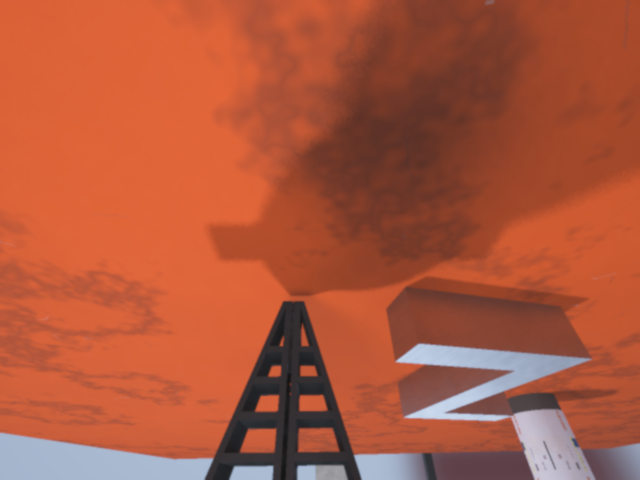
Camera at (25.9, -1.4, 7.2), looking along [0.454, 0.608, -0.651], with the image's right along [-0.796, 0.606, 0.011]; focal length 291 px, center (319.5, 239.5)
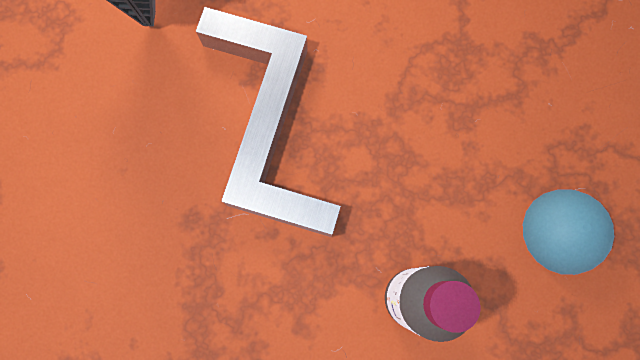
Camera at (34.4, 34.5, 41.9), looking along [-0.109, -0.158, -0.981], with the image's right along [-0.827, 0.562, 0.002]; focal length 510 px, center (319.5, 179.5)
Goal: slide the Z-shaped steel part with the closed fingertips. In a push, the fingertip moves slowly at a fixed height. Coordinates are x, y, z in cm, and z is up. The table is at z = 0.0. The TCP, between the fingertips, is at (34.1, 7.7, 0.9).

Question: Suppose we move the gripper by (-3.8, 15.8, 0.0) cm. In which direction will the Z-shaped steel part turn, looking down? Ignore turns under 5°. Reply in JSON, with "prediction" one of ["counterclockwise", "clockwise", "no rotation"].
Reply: {"prediction": "no rotation"}

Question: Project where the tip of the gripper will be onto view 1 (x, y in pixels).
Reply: (475, 373)

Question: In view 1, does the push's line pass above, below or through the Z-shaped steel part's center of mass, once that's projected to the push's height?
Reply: Through it
